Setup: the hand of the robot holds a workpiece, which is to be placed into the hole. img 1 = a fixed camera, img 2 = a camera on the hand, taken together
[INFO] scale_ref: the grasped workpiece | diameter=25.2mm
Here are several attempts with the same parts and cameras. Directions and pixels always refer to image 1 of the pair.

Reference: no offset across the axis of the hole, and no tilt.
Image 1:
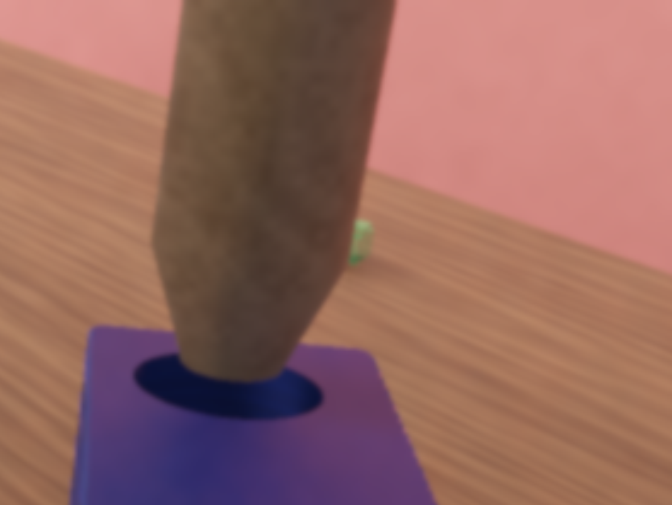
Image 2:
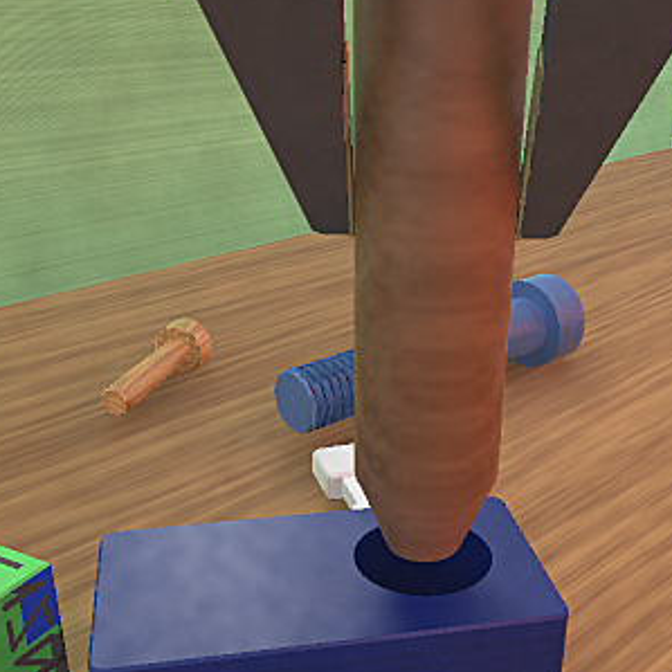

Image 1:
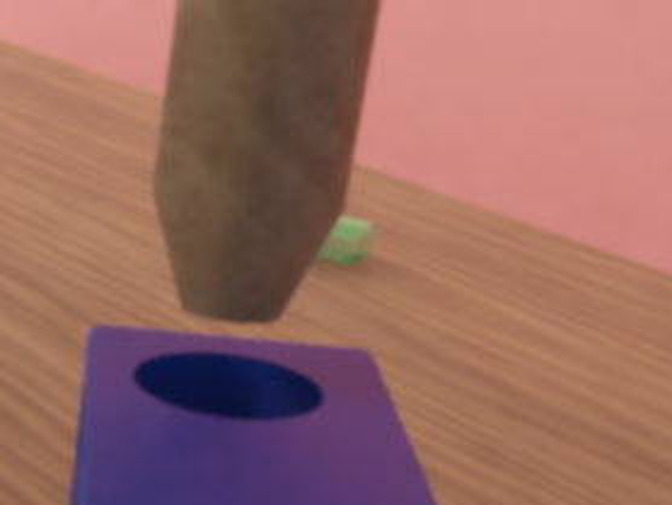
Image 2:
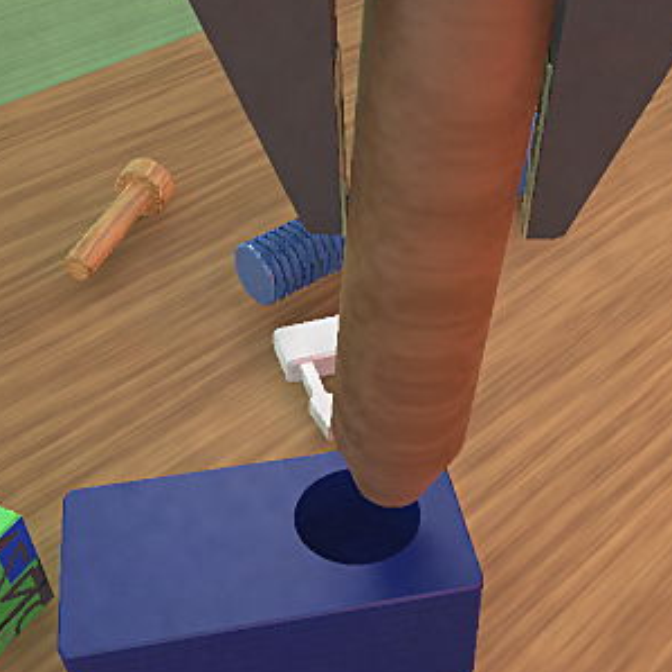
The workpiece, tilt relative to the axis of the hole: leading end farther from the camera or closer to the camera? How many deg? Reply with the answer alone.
closer, 6°

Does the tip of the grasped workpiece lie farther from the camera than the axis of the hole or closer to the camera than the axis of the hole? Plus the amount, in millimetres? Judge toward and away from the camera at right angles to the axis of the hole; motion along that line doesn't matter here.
farther, 7 mm
